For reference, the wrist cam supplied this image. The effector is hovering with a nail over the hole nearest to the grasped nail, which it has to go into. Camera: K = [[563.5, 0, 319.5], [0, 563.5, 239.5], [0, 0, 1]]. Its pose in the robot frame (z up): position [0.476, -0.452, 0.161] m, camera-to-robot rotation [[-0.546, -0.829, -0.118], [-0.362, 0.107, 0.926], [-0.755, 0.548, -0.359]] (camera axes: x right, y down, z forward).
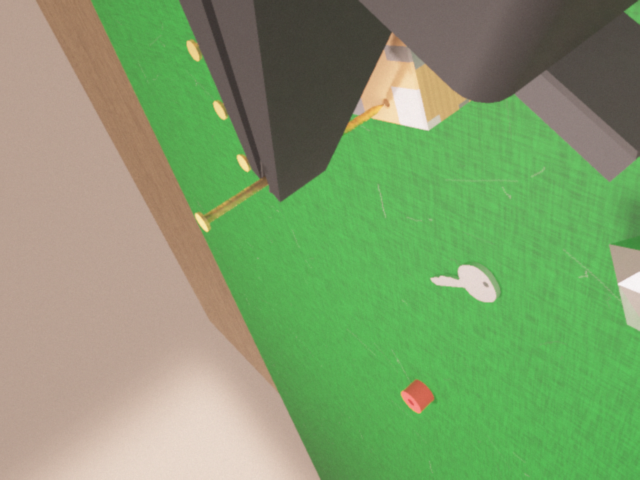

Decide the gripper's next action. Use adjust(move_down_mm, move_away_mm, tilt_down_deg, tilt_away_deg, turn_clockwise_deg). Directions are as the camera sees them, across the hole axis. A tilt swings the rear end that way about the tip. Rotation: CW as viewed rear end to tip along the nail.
adjust(0.0, 0.1, 0, 0, 0)
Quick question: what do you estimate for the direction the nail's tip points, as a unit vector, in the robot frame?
[0.00, 0.00, -1.00]
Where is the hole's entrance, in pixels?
(385,103)
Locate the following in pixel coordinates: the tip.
(383,104)
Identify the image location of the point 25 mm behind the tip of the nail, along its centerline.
(326,141)
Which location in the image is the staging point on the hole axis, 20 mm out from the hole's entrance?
(340,132)
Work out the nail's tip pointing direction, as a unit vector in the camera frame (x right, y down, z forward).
[0.75, -0.55, 0.36]
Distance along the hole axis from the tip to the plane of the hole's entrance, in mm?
1.0 mm
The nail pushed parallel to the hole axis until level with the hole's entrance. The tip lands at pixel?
(385,103)
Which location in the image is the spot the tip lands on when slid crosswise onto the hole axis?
(383,104)
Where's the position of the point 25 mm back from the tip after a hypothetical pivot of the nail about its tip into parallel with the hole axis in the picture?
(326,141)
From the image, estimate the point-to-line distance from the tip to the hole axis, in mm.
0.1
